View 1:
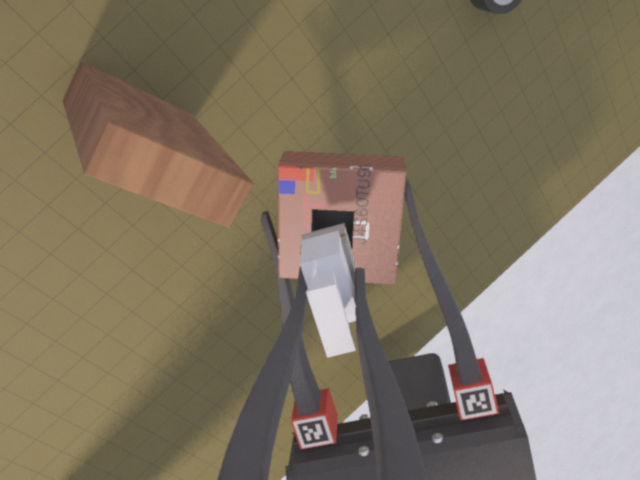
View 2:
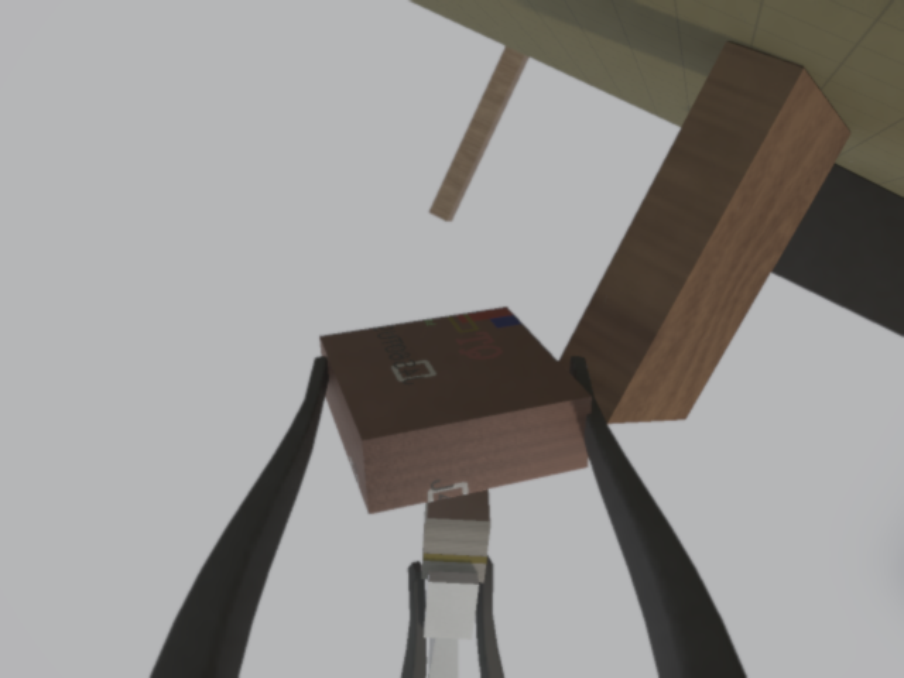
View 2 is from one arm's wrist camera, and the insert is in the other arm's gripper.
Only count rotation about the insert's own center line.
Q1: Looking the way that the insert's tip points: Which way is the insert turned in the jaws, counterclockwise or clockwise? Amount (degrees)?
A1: Counterclockwise, 17.6°
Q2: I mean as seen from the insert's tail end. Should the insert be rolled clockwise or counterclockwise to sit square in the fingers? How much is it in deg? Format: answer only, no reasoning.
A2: Clockwise, 17.6°
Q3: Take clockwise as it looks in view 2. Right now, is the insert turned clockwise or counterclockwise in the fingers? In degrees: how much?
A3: Clockwise, 17.6°
